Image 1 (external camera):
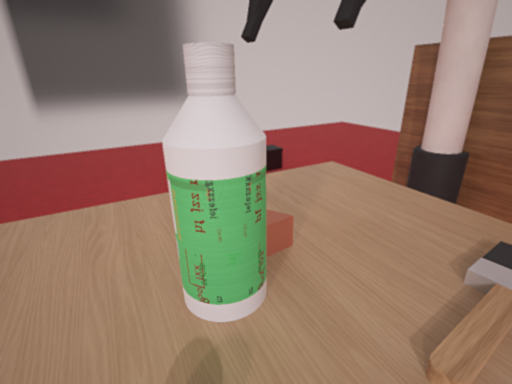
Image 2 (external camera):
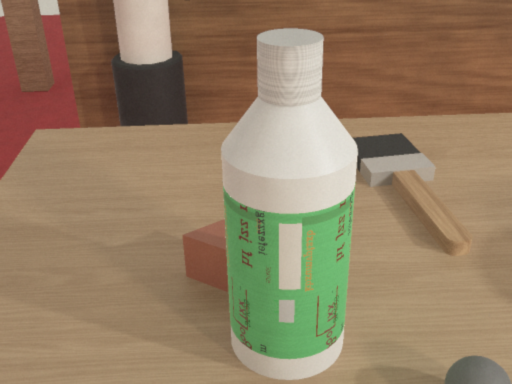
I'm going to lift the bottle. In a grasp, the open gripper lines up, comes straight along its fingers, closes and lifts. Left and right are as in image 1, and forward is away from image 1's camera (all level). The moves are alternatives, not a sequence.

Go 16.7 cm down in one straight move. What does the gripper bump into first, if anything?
The bottle

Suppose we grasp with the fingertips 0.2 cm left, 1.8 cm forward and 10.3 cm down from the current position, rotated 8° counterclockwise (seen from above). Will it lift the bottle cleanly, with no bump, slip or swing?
No.

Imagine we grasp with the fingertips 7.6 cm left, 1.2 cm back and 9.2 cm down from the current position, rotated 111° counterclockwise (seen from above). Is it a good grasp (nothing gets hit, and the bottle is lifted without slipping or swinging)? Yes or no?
No

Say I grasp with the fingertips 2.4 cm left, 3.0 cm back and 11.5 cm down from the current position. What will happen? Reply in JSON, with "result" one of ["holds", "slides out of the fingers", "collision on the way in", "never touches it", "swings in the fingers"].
{"result": "collision on the way in"}

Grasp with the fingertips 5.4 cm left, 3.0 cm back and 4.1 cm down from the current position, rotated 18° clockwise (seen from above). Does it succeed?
Yes.

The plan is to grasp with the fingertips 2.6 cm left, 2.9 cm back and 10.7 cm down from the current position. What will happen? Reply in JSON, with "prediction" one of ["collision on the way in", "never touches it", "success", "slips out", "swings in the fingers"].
{"prediction": "collision on the way in"}

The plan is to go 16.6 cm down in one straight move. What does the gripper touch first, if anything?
The bottle

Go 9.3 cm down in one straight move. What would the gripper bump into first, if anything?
Nothing

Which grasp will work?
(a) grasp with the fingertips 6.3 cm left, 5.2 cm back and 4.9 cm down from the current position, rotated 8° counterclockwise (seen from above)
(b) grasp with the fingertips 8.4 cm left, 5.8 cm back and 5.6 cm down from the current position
(a)
